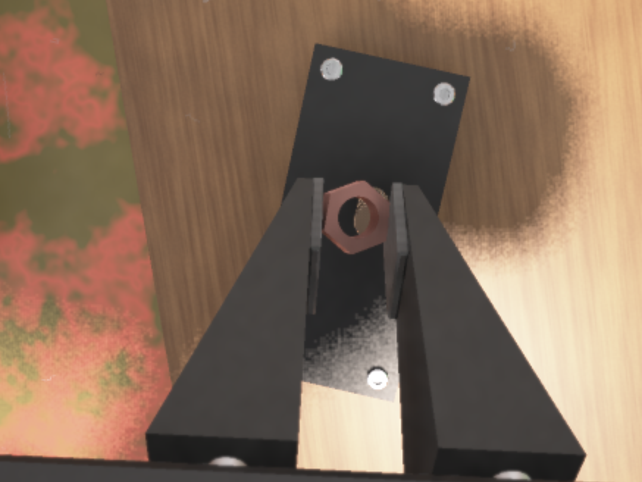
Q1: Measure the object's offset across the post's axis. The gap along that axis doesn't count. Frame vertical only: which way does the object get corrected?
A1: Toward the bottom
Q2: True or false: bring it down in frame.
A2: True
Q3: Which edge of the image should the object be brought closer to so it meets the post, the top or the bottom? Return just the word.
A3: bottom
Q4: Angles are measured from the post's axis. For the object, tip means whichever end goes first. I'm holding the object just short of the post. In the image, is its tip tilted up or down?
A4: Down
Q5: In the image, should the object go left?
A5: No
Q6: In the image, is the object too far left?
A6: Yes
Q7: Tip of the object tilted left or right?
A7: Left
